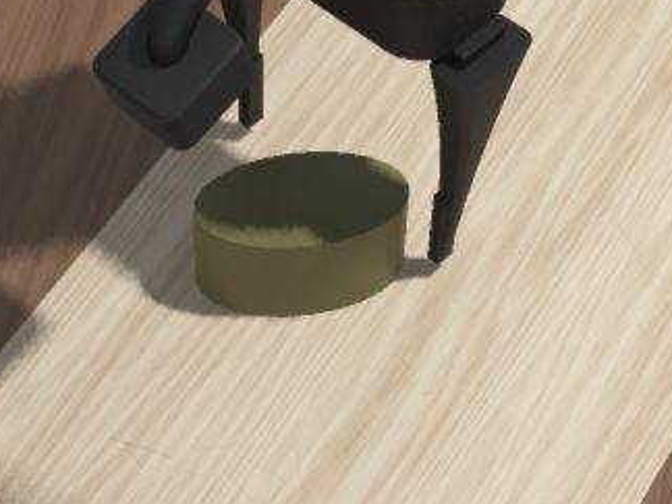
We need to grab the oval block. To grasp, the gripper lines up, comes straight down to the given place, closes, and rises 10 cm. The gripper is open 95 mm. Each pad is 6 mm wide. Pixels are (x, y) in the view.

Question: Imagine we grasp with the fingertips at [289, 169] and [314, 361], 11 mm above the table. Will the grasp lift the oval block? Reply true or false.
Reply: true
